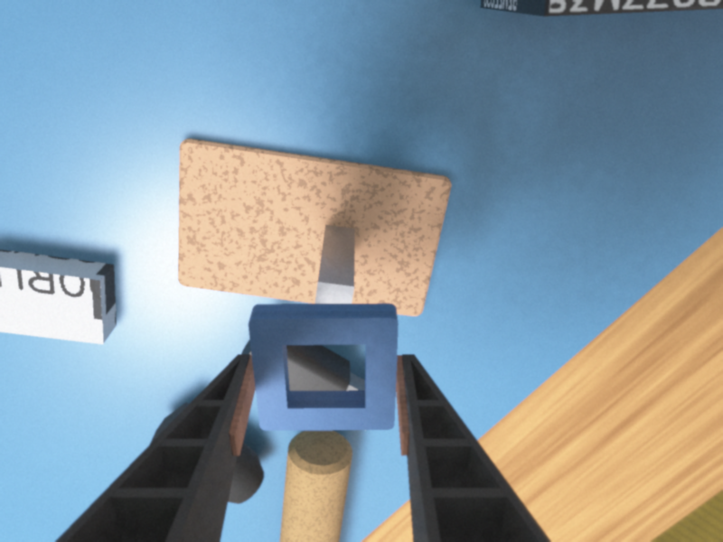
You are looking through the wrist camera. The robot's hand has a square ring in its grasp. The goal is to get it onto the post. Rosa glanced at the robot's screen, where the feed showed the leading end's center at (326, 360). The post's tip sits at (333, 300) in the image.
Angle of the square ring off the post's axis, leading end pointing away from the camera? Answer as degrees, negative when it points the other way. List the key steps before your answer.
If it were straight, the square ring would be seen about 35° from end-on
It's seen about 38° from end-on
Its back end leans 38 - 35 = 3° away from the camera, so its leading end points toward the camera
Final answer: -3

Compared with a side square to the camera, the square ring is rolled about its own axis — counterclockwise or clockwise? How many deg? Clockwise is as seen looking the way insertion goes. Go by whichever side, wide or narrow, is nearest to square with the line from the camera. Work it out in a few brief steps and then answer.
Across its leading end, its midline runs from (258, 360) to (394, 360)
Square to the camera, that would run from (257, 356) to (394, 364)
So it's rolled about 5° counterclockwise
Final answer: 5 degrees counterclockwise

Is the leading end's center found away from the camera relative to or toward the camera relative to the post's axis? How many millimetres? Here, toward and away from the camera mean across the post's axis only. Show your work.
Leading end at (326, 360), post at (333, 300)
Gap along the axis ≈ 9.7 mm
Pushed straight on, it lands at (328, 336)
Its miss has a component of 36.0 px away from the camera
Scale that way ≈ 3.82 px/mm
Offset = 36.0 / 3.82 = 9.4 mm
Final answer: 9.4 mm away

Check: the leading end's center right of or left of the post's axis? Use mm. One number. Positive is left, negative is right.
0.5

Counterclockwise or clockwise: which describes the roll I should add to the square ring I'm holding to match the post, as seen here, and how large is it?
Clockwise, 9°.

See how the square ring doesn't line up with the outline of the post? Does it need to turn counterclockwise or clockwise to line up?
clockwise

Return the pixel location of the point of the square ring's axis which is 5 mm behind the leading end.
(325, 375)

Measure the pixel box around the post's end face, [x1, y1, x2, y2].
[313, 281, 354, 318]

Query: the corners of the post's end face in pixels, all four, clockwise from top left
(317, 281), (354, 286), (349, 318), (313, 313)

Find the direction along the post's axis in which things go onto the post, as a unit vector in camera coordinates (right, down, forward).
[-0.01, -0.44, 0.90]

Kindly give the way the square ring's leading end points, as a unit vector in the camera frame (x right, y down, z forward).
[-0.01, -0.49, 0.87]

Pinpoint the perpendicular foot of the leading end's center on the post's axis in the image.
(331, 323)

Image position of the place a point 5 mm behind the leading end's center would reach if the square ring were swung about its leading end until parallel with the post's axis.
(325, 374)
